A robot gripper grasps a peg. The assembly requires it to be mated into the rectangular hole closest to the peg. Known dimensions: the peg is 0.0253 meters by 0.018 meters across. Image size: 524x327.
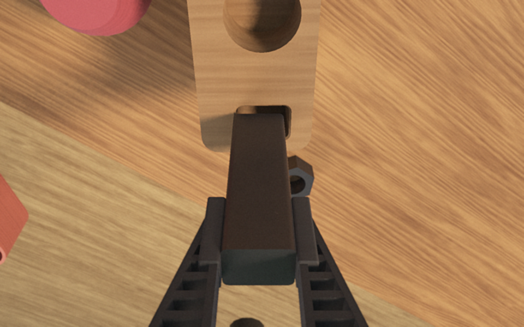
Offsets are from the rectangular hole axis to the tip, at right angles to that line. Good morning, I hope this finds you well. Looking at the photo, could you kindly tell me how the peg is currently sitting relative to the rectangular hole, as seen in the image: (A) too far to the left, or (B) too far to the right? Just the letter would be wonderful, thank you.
A
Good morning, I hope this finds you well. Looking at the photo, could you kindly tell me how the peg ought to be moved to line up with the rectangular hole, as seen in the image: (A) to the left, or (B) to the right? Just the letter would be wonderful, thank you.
B
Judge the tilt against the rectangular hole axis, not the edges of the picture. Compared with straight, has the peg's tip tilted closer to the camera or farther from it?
Farther from the camera.
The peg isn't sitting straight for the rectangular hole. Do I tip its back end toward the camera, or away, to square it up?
Away
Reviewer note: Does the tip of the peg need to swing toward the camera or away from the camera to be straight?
The tip needs to swing 2° toward the camera.
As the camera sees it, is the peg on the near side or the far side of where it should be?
the far side
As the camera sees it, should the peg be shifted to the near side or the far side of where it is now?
the near side
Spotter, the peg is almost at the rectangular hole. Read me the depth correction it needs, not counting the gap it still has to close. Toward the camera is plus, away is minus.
+2 mm
